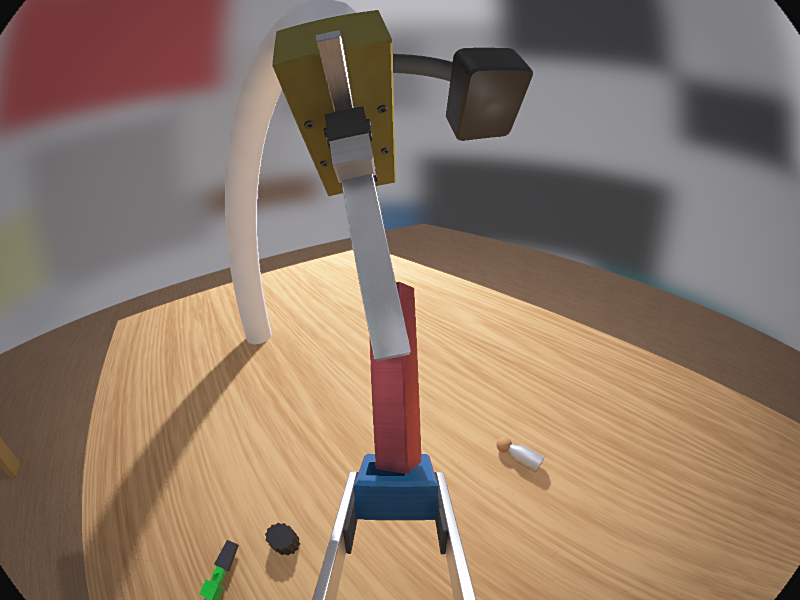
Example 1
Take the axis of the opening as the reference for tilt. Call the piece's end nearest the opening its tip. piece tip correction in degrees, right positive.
-2
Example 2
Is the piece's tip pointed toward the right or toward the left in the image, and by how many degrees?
Toward the right, 2°
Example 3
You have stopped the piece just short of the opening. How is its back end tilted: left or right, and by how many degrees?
Left, 2°
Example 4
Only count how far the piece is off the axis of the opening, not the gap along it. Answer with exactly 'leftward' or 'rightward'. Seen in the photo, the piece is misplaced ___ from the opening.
rightward
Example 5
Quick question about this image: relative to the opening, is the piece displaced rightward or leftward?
It's displaced rightward.
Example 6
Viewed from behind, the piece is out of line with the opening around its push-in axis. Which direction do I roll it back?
Counterclockwise
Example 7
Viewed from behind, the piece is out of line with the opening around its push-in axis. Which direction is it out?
Clockwise
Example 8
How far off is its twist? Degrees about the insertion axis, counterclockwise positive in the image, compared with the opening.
-26
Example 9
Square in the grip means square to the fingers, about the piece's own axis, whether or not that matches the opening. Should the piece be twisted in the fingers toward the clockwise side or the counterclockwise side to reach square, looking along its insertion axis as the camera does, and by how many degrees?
the counterclockwise side, 26 degrees
